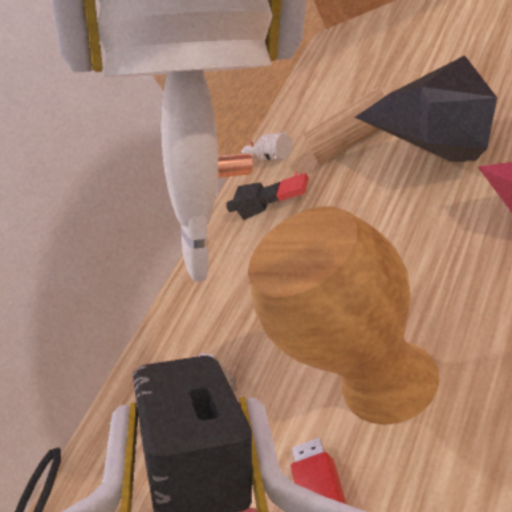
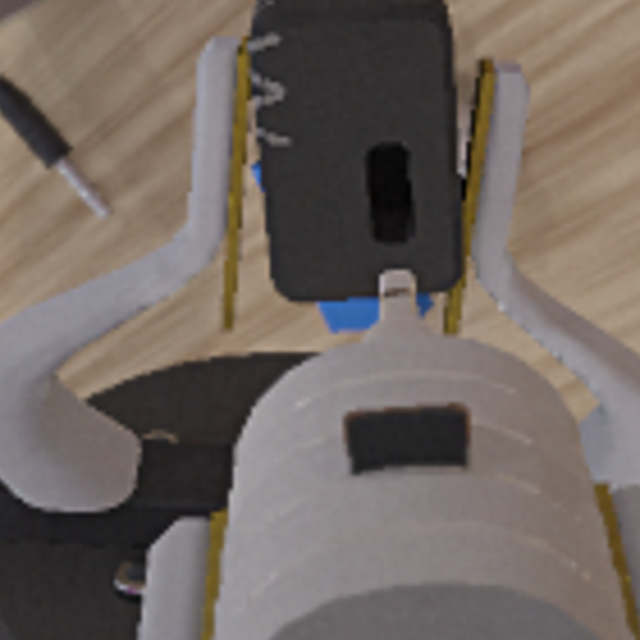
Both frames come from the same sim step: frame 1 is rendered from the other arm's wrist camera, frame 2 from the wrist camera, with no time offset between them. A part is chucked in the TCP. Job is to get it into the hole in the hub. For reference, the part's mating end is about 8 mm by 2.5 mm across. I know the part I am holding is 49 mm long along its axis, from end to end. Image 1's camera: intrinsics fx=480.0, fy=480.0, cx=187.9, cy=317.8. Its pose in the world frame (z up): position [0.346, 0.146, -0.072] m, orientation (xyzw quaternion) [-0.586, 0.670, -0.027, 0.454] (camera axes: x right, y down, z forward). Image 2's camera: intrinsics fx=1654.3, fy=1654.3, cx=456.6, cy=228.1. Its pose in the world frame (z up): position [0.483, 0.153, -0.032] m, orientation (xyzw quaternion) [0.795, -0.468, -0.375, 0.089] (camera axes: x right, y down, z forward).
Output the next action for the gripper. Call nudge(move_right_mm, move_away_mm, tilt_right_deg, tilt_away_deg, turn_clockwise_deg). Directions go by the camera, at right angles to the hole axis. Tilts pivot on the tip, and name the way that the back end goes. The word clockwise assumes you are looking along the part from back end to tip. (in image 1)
nudge(0.0, 0.0, 0, 0, 0)

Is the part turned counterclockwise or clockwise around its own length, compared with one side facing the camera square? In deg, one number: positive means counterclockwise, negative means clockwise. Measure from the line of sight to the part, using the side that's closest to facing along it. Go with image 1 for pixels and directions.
11

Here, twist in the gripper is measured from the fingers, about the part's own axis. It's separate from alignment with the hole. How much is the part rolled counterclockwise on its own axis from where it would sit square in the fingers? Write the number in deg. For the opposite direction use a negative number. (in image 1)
0

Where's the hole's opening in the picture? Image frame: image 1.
(203,402)

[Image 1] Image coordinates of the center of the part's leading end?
(196,274)

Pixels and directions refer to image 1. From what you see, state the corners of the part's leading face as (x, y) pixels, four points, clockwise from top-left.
(186,268), (198,266), (206,280), (194,282)

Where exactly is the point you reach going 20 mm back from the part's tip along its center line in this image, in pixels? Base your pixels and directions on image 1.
(187,130)

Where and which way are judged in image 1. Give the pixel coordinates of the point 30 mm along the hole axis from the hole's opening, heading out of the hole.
(193,229)

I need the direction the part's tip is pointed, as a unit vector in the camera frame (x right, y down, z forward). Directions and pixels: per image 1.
[0.06, 0.89, 0.44]

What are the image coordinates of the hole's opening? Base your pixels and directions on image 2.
(390,194)

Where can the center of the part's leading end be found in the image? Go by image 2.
(398,309)

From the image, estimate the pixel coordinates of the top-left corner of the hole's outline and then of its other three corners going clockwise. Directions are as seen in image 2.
(365,145), (409,142), (415,242), (373,245)

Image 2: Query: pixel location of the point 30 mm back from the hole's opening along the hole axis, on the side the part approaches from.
(401,351)

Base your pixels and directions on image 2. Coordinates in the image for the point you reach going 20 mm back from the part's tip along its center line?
(408,447)

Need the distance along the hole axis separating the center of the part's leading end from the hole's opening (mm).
23

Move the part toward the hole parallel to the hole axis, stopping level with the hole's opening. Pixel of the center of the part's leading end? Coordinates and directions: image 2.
(390,194)

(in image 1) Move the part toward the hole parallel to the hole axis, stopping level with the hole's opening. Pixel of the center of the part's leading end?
(203,402)
